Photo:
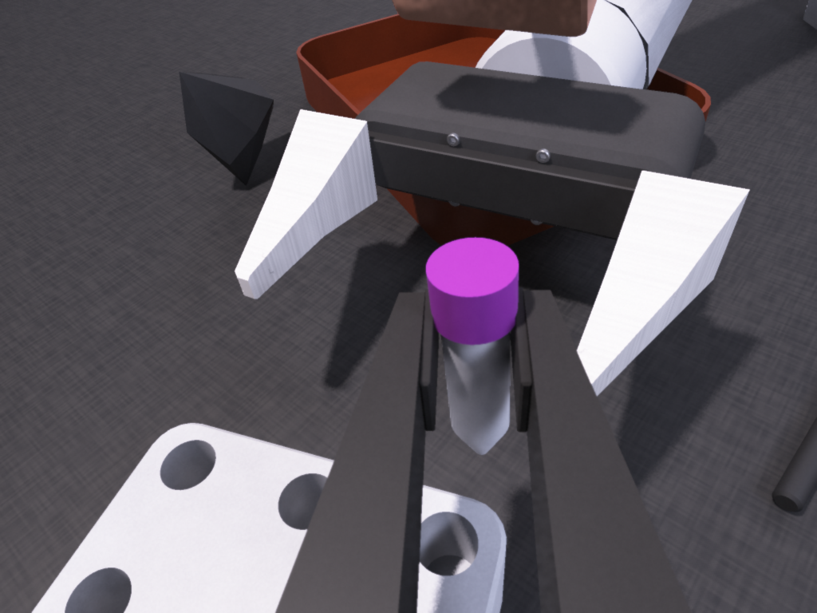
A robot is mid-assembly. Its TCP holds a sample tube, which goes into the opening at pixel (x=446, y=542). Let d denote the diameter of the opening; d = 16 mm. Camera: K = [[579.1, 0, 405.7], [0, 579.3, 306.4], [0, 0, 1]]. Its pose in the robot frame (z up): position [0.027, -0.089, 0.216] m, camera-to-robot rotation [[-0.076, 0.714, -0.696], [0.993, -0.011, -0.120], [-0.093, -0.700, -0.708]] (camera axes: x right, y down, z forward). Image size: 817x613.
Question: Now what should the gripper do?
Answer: Shift the sample tube 10.2 mm to the left and 22.9 mm toward the viewer. Then slide it straight in.
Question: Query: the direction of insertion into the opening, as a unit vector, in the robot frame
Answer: [0.00, 0.00, -1.00]
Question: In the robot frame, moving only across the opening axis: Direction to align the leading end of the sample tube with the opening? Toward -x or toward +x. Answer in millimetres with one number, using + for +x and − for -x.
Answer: 23.4
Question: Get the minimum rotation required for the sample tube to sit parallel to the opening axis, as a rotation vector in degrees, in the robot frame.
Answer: [-2, 2, 0]
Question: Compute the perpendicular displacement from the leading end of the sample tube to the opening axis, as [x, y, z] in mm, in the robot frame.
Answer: [23.4, -9.1, 0.0]
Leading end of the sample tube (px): (481, 448)
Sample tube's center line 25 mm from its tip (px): (478, 390)
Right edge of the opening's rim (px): (478, 542)
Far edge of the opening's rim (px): (445, 511)
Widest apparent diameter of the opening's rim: 65 px
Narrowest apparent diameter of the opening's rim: 64 px
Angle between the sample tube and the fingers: 92 deg
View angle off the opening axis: 23 deg
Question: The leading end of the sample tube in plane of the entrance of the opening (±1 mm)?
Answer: No
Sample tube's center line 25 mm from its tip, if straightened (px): (481, 393)
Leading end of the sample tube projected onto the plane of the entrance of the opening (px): (481, 458)
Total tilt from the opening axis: 2 deg
